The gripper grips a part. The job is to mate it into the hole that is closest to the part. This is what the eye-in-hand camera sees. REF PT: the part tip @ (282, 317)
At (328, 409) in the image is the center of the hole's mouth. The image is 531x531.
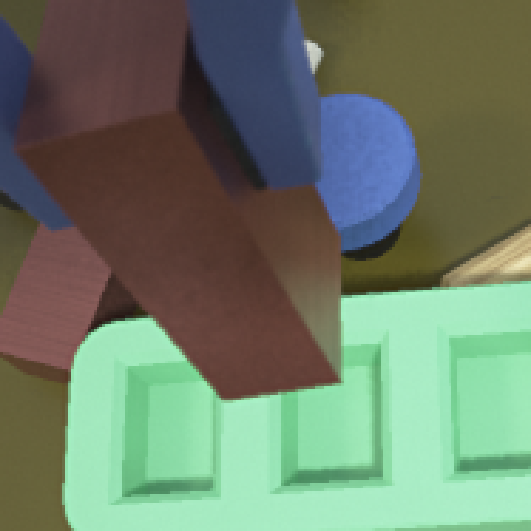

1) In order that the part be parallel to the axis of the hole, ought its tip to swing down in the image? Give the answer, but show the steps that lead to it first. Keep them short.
Tip at (282, 317)
50 mm back along its center line: (144, 97)
If it were straight, that would be at (160, 141)
The difference has a component of 50.3 px up in the image
At about 8.11 px/mm, that's 50.3 / 8.11 = 6.2 mm
Its top leans asin(6.2 / 50) = 7° that way, so its tip points down in the image
Answer: no
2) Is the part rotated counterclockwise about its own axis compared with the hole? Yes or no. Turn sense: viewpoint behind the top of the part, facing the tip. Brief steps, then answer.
Across its tip, its midline runs from (226, 327) to (341, 307)
Matched to the hole, that would run from (226, 324) to (341, 310)
So it's rolled about 3° counterclockwise
Answer: yes
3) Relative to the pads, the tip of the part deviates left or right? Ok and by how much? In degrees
right, 3 deg
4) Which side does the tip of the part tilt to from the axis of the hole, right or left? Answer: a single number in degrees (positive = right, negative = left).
4
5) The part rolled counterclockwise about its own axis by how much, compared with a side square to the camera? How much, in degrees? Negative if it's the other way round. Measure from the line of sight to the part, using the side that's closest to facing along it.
-28
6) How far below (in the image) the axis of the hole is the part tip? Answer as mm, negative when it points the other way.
-0.3
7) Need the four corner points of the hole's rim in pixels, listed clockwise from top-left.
(278, 347), (378, 338), (381, 475), (278, 482)
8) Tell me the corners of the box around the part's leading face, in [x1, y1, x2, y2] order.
[224, 236, 343, 402]
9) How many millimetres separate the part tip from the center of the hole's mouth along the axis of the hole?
44.9 mm
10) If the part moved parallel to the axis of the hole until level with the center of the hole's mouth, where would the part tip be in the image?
(347, 407)
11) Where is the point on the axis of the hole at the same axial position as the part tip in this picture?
(258, 320)
